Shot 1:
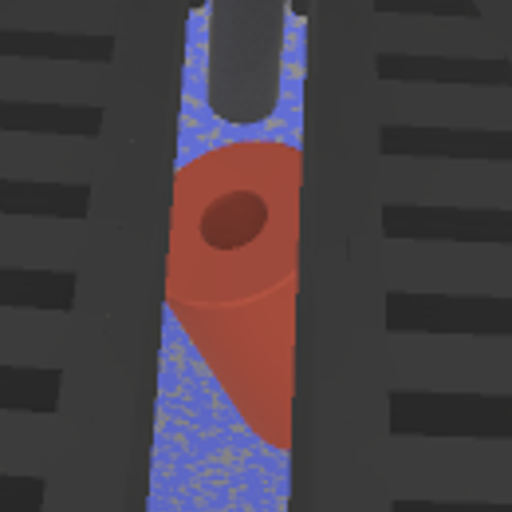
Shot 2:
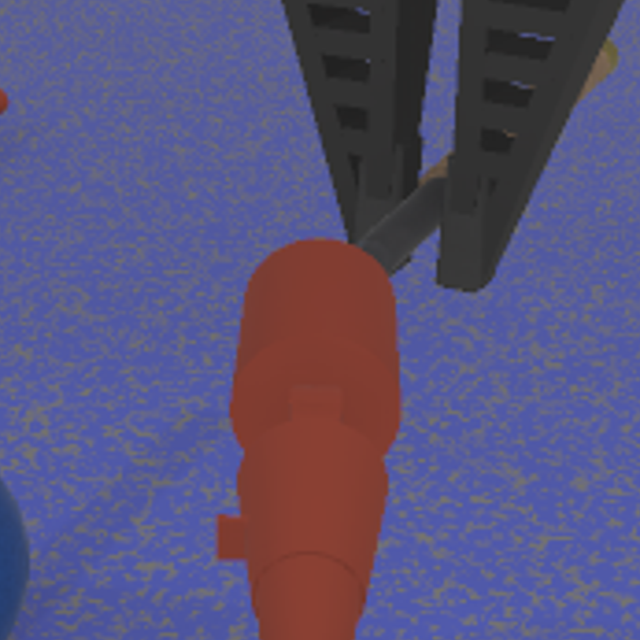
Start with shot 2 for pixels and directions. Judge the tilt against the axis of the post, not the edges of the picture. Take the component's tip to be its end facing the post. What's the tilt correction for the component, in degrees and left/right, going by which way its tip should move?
21° right
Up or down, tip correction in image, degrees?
Down 2°
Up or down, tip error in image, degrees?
Up 2°
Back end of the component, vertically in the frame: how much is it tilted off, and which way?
2°, down
